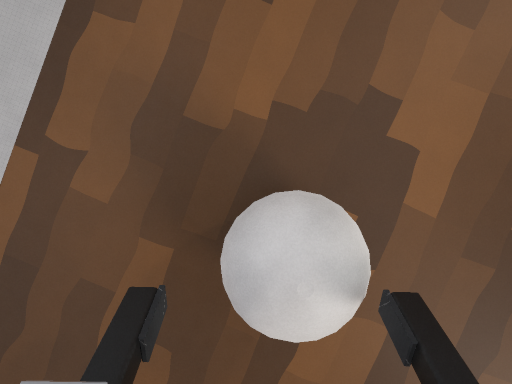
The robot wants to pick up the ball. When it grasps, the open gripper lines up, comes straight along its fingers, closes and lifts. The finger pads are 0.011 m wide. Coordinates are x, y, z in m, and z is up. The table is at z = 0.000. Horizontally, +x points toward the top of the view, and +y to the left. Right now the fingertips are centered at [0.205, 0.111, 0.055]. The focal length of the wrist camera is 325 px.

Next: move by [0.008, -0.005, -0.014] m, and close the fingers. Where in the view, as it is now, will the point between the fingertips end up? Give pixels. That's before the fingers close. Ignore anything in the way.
[283, 266]

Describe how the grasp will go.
It's held firmly, and lifts cleanly.
